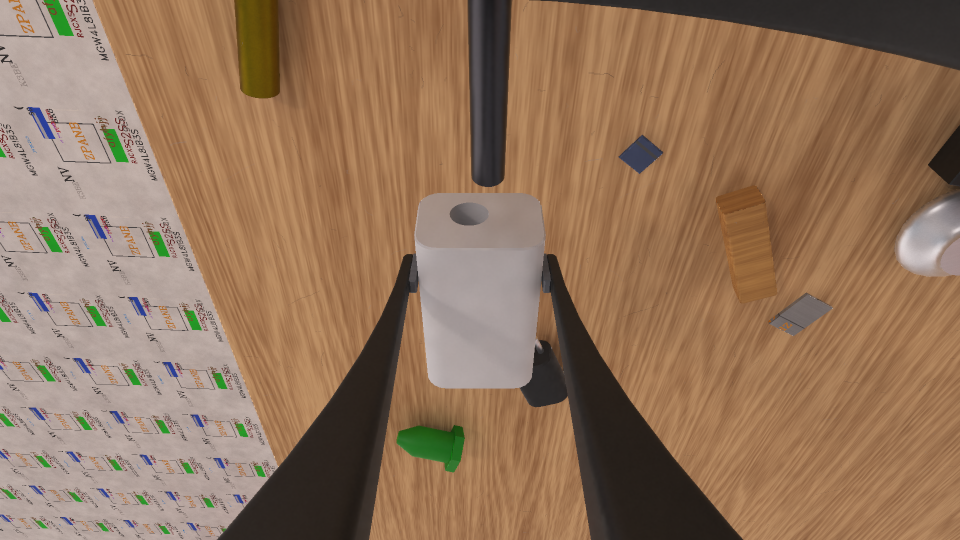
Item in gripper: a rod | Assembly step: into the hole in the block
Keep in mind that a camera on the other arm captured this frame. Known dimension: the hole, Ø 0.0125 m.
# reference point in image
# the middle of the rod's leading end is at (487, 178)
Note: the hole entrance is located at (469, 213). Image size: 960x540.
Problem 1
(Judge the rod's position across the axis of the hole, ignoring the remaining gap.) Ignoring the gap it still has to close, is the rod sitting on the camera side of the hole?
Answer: Yes

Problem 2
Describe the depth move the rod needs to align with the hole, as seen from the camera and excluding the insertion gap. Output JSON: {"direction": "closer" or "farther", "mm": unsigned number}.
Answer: {"direction": "farther", "mm": 2.1}

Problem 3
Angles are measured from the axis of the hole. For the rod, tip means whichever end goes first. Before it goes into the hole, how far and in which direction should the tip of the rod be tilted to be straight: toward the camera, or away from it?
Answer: 10.7° toward the camera

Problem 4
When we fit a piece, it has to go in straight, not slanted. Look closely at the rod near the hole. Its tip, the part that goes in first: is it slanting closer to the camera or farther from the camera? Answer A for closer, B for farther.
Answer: B

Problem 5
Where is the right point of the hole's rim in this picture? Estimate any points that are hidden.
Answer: (488, 213)

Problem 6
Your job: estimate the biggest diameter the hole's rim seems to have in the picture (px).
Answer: 39 px

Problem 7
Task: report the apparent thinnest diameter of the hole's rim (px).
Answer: 23 px

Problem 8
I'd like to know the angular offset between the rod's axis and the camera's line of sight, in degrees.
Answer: 46.8°

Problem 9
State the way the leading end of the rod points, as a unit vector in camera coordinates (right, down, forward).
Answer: [0.00, 0.61, 0.79]

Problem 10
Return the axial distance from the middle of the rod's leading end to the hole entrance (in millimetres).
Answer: 14.4 mm

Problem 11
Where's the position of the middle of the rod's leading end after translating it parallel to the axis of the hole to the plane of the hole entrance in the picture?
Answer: (487, 217)

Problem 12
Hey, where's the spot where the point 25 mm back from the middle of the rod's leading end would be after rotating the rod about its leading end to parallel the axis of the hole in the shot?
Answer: (488, 98)
